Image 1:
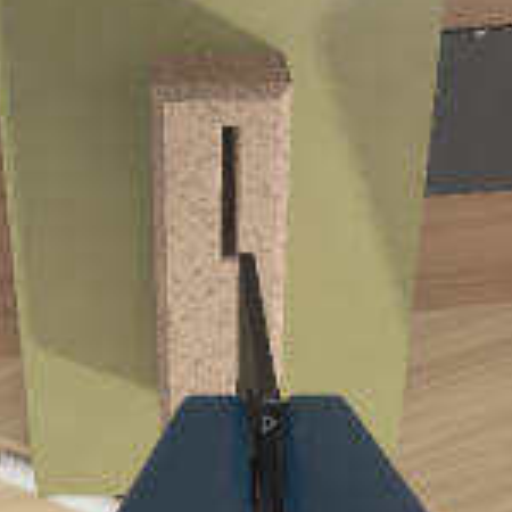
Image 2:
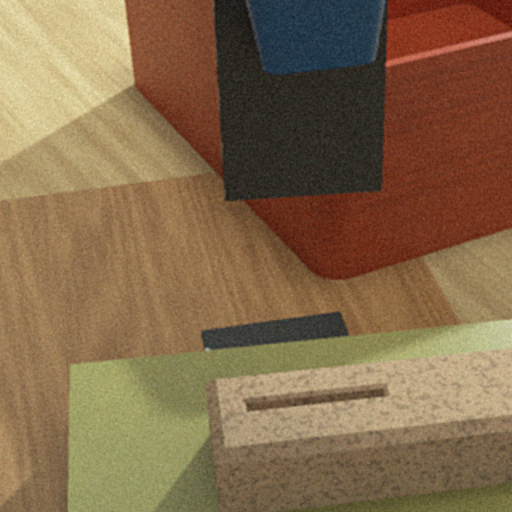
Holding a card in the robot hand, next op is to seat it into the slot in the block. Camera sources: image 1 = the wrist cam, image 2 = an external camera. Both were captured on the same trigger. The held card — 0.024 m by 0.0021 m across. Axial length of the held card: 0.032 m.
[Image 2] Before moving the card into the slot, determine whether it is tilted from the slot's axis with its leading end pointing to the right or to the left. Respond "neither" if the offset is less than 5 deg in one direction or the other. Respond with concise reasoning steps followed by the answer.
Leading end at [303, 193]
10 mm back along its center line: [302, 133]
If it were straight, that would be at [301, 134]
The difference has a component of 1.2 px to the right
At about 6.8 px/mm, that's 1.2 / 6.8 = 0.2 mm
Its tail end leans asin(0.2 / 10) = 1° that way, so its leading end points to the left
Final answer: neither
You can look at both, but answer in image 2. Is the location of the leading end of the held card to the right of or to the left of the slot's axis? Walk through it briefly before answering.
Leading end at [303, 193], slot at [315, 397]
Gap along the axis ≈ 40.5 mm
Pushed straight in, it lands at [309, 398]
Its miss has a component of 6.0 px to the left
Scale that way ≈ 5.77 px/mm
Offset = 6.0 / 5.77 = 1.0 mm
Final answer: left
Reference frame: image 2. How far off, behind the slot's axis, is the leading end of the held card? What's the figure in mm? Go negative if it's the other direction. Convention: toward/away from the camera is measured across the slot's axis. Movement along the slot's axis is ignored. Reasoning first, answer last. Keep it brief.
Image 2: leading end at [303, 193], slot at [315, 397]
Image 1: leading end at [244, 325], slot at [228, 195]
Let g be the gap along the axis, d the offset away from image 2's camera, and s the offset to the right in image 2
s ≈ -1.0 mm
In image 2 it looks 31.1 mm out along the axis: 0.77 g + 0.64 d = 31.1
In image 1 it looks 0.0 mm across the axis (right is positive): 0.97 d - 0.24 s = 0.0
Solving: g = 40.6 mm, d = -0.2 mm
Final answer: -0.2
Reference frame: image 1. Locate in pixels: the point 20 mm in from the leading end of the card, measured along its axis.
[258, 413]
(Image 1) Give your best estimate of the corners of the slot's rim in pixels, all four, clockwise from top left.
[221, 127], [237, 126], [235, 259], [220, 259]
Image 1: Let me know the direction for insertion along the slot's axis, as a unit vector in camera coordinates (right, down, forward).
[-0.05, -0.59, 0.81]
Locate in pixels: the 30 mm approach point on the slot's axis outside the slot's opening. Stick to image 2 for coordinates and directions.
[311, 250]
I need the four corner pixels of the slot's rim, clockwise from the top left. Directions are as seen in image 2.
[245, 400], [383, 385], [386, 394], [246, 409]
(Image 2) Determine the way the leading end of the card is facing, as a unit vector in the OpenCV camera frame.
[-0.03, 0.79, 0.62]
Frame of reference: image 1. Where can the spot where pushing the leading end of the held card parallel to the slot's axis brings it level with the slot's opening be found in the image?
[228, 189]
